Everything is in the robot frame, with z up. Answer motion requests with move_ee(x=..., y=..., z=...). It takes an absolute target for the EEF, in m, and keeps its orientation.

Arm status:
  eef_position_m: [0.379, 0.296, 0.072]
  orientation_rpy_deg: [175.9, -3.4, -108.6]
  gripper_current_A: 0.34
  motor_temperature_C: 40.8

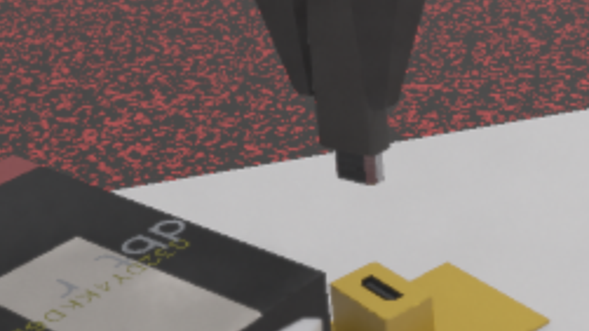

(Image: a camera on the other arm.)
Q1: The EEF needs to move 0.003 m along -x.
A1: move_ee(x=0.376, y=0.296, z=0.072)
